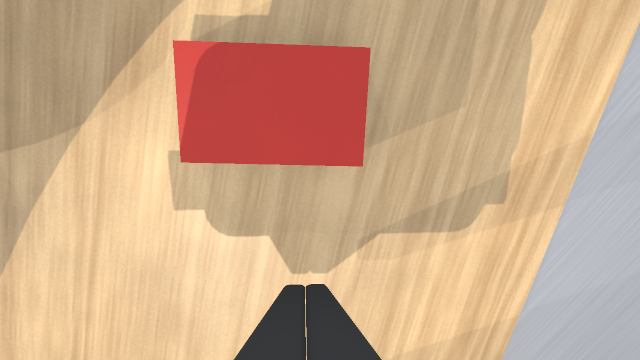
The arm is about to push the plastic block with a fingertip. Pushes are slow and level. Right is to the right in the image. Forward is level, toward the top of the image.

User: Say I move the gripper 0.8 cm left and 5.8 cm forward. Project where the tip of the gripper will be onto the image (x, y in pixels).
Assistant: (278, 126)

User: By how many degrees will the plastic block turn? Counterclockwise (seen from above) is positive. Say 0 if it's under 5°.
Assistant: 0

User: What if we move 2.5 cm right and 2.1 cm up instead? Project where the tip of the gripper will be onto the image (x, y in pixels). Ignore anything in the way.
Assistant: (391, 331)

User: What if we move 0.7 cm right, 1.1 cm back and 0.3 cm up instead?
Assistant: (326, 326)
